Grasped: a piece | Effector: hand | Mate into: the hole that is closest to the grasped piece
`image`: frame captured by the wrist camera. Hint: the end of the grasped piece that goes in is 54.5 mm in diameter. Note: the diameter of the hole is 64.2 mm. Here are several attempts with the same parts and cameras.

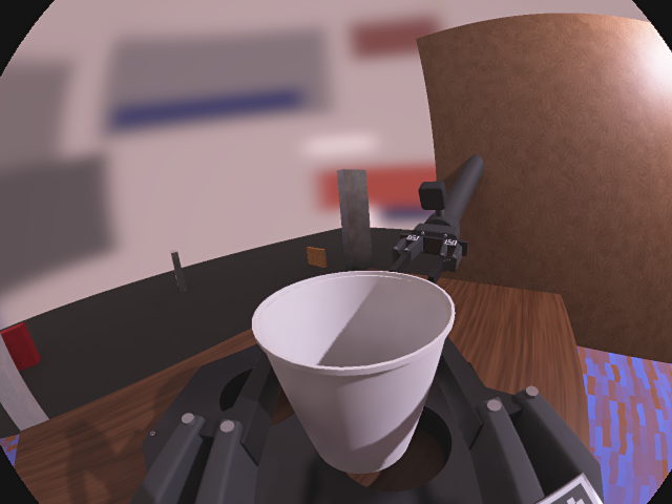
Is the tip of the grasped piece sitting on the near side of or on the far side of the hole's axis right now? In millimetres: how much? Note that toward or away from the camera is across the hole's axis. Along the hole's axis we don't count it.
6.0 mm to the far side
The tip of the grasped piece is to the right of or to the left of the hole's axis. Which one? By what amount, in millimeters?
18.0 mm left
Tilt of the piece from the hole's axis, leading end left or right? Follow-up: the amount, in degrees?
0 degrees

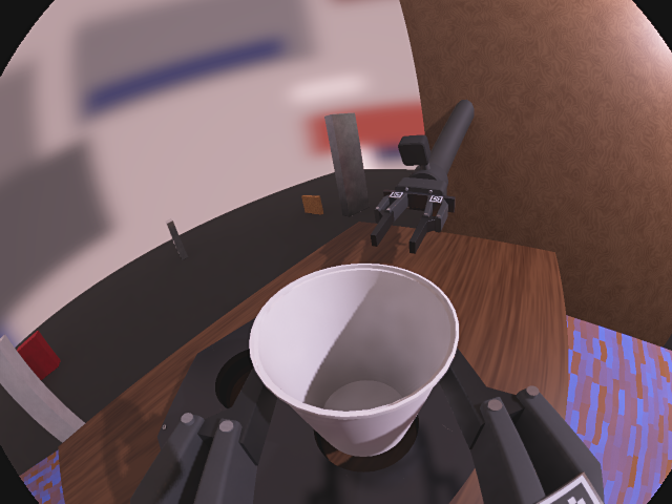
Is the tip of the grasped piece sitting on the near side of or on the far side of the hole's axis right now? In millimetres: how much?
4.3 mm to the far side
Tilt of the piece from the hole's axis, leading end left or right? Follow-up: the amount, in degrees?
3 degrees left

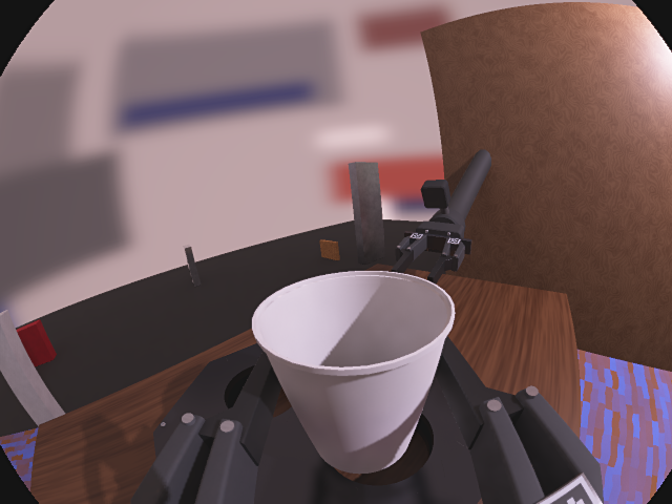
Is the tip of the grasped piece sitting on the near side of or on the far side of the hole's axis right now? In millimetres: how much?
0.1 mm to the far side
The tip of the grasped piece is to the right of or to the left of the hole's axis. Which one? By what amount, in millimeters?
9.7 mm left
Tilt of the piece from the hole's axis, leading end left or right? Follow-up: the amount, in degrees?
1 degree left

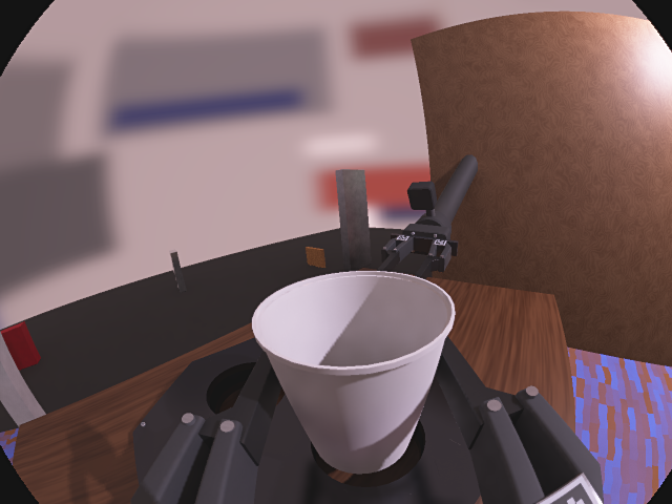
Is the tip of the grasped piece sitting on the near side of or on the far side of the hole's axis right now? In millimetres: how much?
3.2 mm to the far side
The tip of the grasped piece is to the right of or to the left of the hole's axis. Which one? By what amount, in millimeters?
3.3 mm left
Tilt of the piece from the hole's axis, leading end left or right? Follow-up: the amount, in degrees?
0 degrees

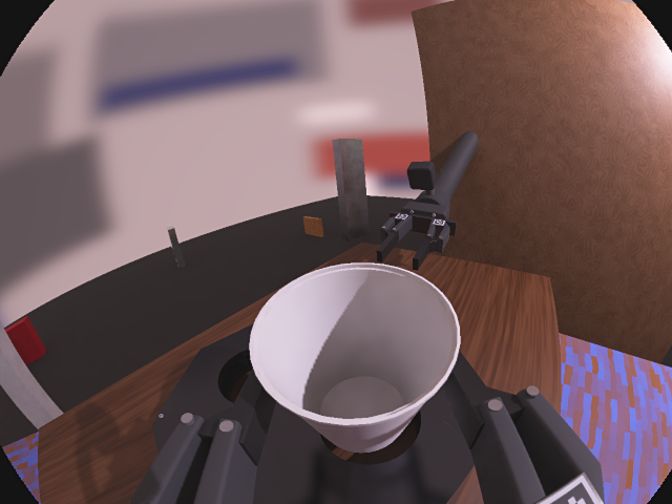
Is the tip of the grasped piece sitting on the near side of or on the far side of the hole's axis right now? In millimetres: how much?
2.8 mm to the far side
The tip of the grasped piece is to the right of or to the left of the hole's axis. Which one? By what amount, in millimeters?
4.1 mm left

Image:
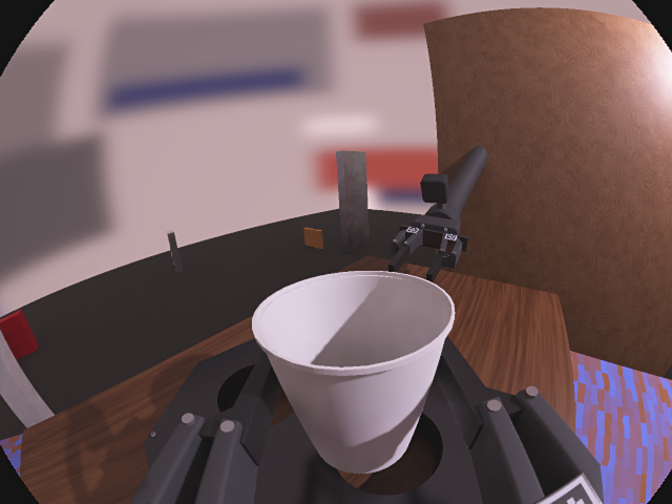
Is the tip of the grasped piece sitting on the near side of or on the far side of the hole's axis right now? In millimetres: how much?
4.6 mm to the far side
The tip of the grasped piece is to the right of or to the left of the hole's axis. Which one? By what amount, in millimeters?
15.2 mm left
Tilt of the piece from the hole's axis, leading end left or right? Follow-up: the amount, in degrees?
2 degrees right

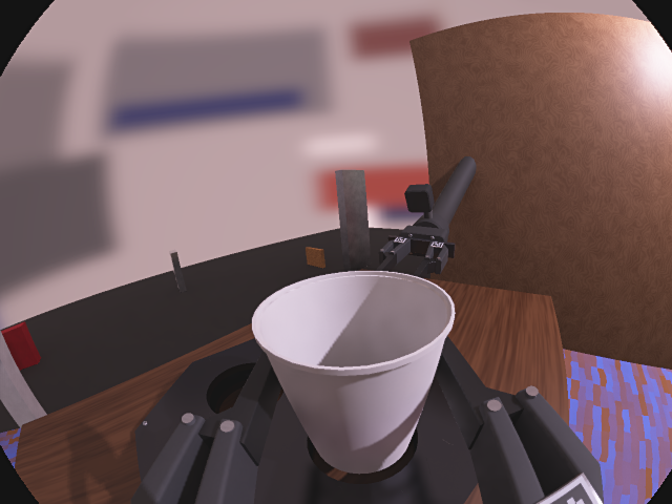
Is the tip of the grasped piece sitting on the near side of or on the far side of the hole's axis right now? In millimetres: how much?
0.0 mm
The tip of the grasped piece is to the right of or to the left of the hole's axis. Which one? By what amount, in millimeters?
0.0 mm
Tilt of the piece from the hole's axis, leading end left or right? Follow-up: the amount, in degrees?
0 degrees

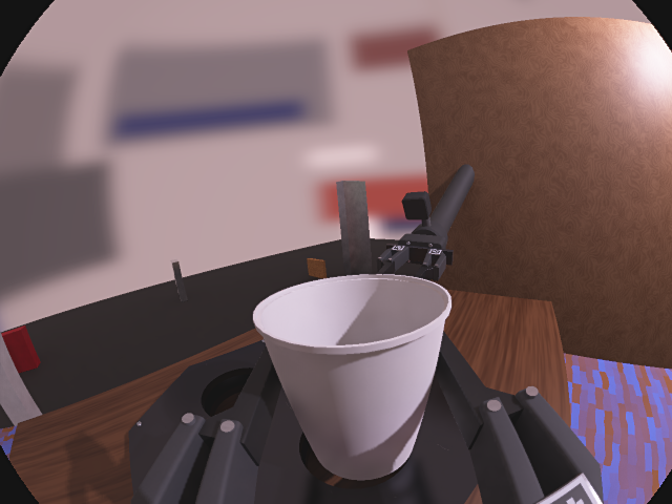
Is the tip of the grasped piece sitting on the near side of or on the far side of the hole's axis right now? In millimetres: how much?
2.5 mm to the near side
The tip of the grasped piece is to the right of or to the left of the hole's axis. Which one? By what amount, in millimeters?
4.5 mm right
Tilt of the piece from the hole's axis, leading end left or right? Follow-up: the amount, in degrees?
0 degrees
